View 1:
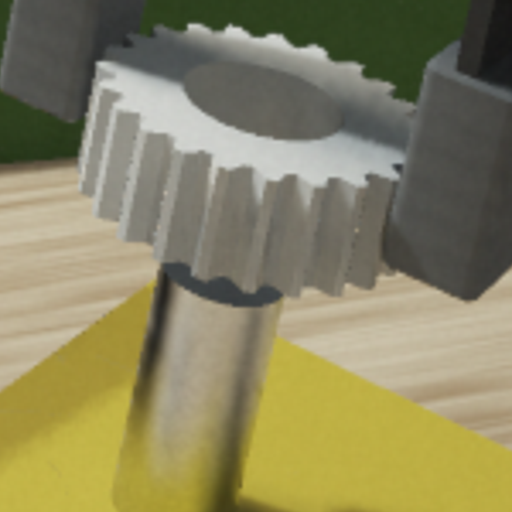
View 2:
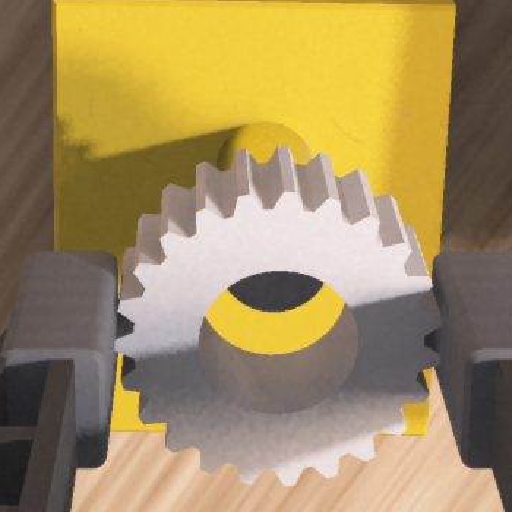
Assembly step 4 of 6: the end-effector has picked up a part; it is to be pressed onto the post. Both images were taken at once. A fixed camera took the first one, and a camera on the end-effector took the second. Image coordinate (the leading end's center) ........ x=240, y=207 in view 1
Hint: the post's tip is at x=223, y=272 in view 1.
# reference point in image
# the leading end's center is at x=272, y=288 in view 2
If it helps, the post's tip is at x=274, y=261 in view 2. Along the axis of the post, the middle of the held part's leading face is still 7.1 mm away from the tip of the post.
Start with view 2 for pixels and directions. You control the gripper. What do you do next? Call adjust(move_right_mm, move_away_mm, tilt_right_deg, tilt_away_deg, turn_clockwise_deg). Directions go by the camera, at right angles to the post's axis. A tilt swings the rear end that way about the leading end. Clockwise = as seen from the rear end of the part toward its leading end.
adjust(0.4, 0.8, 0, 0, 0)
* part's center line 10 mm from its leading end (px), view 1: x=262, y=105
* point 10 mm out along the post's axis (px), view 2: x=279, y=309
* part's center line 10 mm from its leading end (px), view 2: x=278, y=340
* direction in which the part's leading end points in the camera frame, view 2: [-0.01, -0.27, 0.96]
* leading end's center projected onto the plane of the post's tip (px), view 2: x=269, y=255
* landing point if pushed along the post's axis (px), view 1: x=224, y=277

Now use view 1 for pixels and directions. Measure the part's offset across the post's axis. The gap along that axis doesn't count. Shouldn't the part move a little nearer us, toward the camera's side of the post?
No

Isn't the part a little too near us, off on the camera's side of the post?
Yes
